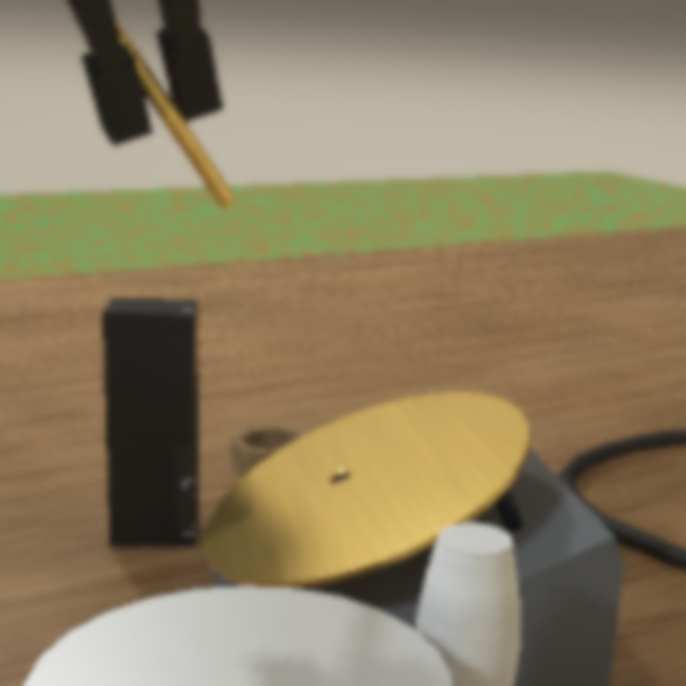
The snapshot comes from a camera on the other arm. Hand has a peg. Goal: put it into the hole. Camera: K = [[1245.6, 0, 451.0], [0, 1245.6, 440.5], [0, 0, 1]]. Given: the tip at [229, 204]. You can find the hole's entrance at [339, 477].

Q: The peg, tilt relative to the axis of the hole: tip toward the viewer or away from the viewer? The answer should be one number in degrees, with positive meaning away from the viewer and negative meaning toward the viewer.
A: 0

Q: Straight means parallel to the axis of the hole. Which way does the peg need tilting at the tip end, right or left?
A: Left

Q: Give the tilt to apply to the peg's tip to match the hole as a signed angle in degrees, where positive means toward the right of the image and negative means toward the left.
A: -11°

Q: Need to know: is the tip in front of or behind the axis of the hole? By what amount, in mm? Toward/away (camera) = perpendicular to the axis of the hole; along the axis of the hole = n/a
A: Hard to tell from this view: somewhere between 6.0 mm in front and 5.0 mm behind. A closer look or another angle would help.

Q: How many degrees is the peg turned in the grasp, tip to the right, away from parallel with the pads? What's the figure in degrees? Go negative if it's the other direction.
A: 15

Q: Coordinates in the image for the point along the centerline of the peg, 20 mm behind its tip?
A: [182, 134]

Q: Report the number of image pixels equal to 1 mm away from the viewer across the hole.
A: 1.5

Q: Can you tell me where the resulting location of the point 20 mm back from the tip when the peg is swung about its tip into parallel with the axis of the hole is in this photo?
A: [196, 126]

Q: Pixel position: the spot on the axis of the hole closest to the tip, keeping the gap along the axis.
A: [224, 207]

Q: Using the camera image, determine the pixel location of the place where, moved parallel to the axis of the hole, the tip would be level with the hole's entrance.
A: [344, 473]
